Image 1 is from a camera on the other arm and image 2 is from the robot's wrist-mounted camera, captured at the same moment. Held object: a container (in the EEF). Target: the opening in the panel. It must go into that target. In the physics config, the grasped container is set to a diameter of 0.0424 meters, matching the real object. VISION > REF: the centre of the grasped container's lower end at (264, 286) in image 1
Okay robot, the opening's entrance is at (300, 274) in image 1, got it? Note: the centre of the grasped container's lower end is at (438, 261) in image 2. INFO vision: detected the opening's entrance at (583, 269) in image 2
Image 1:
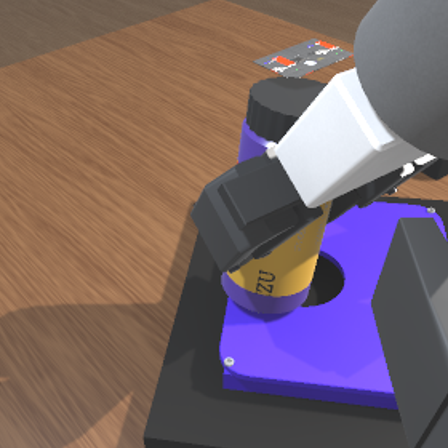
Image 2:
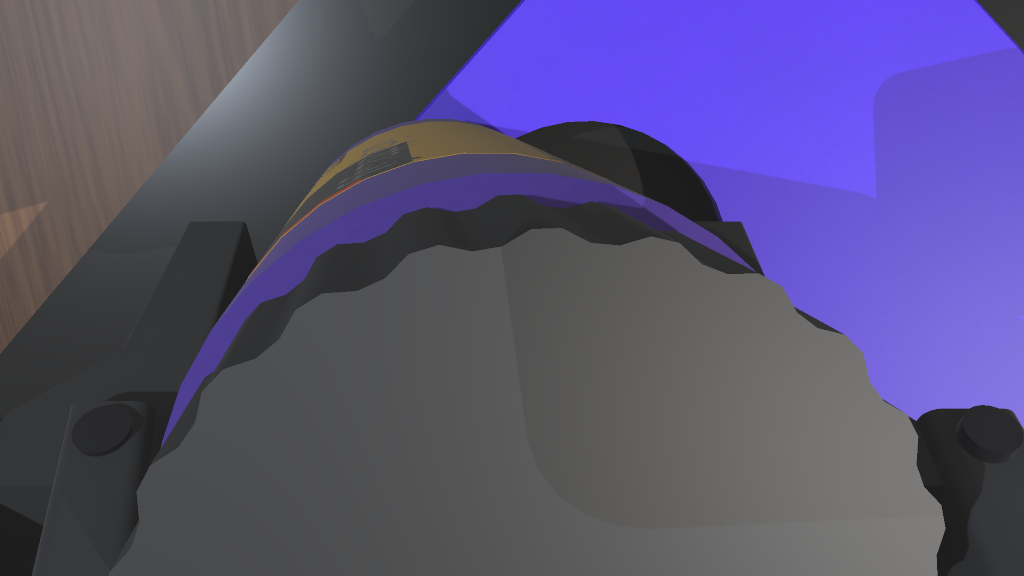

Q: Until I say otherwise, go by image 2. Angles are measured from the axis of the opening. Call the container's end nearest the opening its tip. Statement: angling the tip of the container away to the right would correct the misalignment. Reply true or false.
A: true
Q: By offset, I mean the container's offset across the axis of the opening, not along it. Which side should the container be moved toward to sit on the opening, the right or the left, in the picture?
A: right
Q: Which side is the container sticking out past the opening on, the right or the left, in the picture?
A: left
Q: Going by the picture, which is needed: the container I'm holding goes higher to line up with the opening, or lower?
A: lower
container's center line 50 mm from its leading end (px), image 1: (281, 199)
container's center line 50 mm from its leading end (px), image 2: (466, 360)
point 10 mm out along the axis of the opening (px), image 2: (588, 283)
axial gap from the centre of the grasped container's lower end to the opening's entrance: 2.7 mm
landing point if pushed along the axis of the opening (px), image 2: (440, 258)
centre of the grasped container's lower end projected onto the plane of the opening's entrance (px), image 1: (264, 290)
